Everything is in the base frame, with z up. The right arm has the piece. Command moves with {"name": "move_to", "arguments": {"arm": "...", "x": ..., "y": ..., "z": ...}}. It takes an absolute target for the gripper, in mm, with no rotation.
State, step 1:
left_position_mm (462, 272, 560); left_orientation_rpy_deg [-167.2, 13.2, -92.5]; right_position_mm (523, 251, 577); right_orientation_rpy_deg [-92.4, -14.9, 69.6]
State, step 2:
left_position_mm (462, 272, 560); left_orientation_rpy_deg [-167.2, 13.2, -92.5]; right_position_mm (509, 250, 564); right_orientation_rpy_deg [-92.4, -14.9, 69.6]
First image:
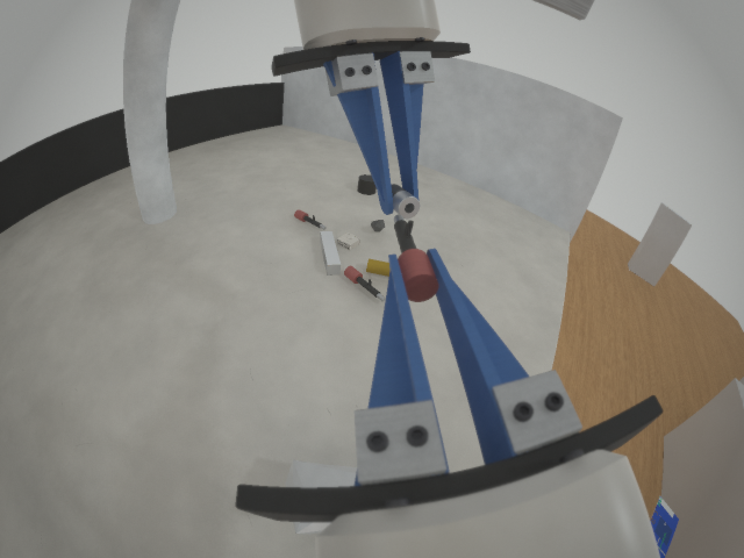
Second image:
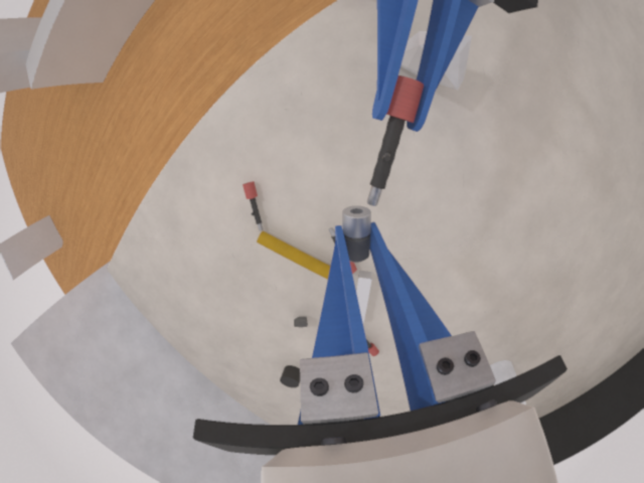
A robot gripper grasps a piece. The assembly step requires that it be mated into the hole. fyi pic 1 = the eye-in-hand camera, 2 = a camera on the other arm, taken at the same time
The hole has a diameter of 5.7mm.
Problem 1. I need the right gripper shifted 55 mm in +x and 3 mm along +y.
{"name": "move_to", "arguments": {"arm": "right", "x": 564, "y": 253, "z": 564}}
